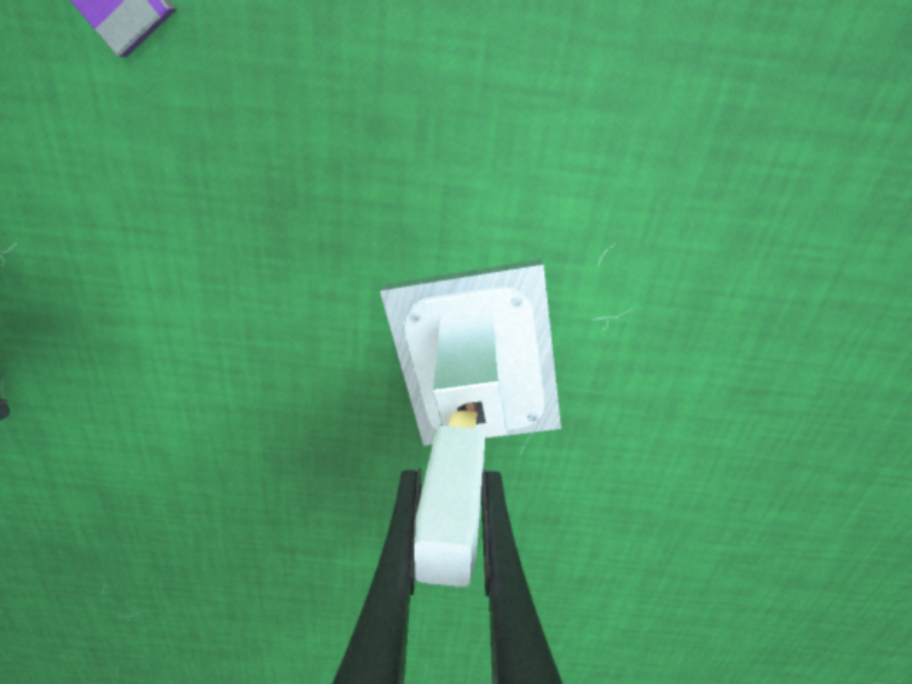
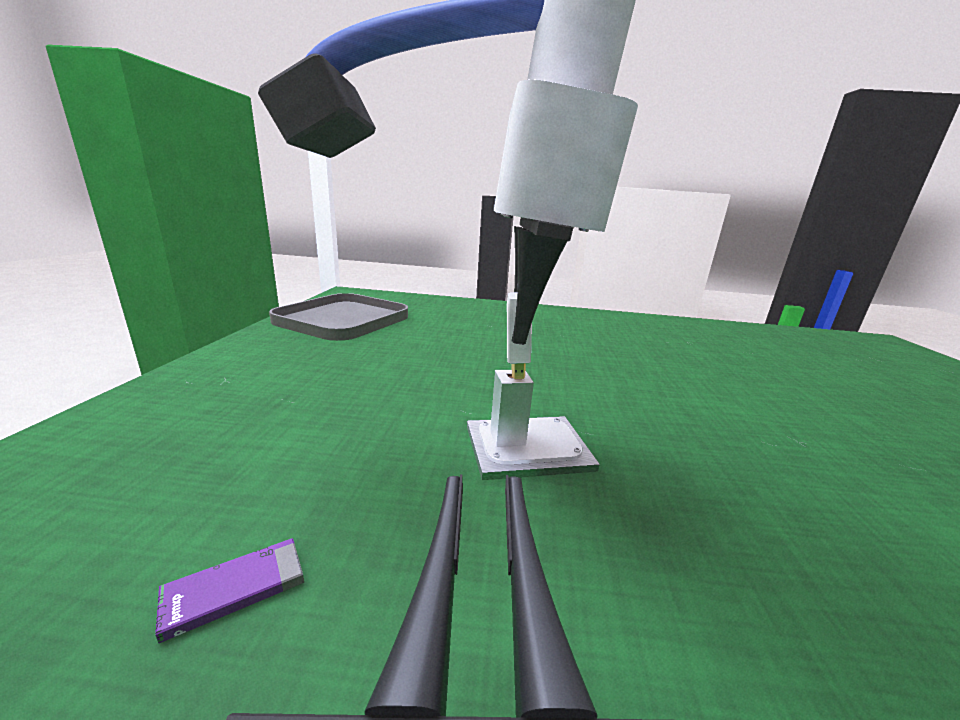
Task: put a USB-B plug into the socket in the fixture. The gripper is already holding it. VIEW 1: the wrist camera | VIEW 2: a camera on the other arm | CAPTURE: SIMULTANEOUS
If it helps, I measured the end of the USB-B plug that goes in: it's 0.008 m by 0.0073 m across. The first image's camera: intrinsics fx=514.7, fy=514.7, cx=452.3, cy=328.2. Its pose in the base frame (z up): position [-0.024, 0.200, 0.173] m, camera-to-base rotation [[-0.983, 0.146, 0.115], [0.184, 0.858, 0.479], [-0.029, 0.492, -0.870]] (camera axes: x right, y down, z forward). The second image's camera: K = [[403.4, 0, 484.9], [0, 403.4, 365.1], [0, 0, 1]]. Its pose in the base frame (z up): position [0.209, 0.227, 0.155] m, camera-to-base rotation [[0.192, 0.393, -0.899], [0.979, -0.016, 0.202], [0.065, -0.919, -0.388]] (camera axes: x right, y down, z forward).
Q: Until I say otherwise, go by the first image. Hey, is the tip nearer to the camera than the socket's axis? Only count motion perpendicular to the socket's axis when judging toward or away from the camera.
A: no

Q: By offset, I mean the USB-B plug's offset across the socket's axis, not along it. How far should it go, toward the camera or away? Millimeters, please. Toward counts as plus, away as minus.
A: +2.5 mm

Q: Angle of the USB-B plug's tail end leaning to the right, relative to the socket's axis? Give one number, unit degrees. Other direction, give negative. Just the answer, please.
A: -4

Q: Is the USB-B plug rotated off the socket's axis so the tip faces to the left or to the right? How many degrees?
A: 4° right

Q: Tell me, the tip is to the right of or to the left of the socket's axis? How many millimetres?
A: 2.2 mm left

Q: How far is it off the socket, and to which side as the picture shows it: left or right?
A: 2.2 mm to the left

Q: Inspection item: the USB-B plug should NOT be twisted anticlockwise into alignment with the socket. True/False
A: False

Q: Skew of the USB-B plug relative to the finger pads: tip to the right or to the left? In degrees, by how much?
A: 6° right

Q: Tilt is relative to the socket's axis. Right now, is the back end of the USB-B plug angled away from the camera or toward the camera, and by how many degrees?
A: Toward the camera, 5 degrees

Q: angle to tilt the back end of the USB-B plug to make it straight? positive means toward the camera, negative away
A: -5°
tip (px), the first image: (463, 422)
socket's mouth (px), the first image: (471, 413)
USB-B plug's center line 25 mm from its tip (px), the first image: (455, 478)
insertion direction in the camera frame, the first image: [0.03, -0.49, 0.87]
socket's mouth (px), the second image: (514, 375)
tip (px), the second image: (518, 376)
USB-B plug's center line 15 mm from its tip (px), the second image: (518, 354)
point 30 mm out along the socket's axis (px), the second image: (518, 329)
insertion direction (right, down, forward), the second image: [-0.07, 0.92, 0.39]
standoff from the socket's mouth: 0.7 mm
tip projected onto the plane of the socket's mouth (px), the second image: (518, 377)
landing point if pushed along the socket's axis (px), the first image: (463, 420)

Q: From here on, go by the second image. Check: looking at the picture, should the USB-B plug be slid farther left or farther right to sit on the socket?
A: Farther left

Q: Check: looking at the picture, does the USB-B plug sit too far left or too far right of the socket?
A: Too far right
